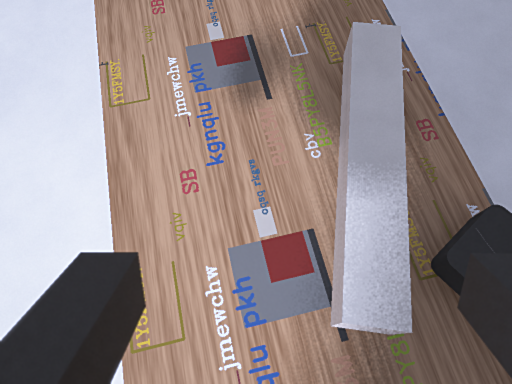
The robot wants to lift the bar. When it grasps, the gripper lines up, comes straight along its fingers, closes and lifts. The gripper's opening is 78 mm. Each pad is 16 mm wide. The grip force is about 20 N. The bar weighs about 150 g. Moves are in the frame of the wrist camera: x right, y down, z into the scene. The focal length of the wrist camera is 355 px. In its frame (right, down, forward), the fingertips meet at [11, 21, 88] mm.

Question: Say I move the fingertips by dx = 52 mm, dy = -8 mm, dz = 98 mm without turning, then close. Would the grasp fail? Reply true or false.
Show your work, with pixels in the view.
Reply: Open fingertips: [302, 216] and [451, 216]
Their height above the table: 24 mm
Way in: clear.
The fingers overlap it by 14 mm from their tips.
Width at the pads: 32 mm
Once gripped, the pads press on it about 10° from head-on.
Weight: about 150 g
Center of mass: [369, 159]
The pads can hold that.
Answer: false
